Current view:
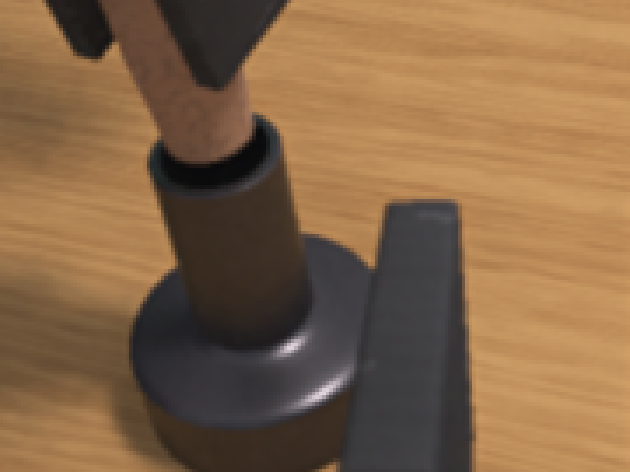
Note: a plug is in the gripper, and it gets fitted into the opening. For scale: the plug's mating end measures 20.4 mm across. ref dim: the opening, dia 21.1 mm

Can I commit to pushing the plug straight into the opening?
Not yet. Swing the plug's top 3° right, pivoting on its leading end. Shift the plug 2.8 mm to the near side. Then guide it straight in.

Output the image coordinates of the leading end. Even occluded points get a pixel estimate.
[209, 131]

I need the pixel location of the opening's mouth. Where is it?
[214, 150]

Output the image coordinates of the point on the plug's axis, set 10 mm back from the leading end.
[196, 92]

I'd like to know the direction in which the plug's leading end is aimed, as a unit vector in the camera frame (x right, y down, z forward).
[0.10, 0.74, 0.66]

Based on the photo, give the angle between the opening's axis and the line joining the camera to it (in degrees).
50

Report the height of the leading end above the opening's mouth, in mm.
2.6

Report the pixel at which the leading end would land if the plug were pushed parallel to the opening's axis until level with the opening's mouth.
[212, 142]
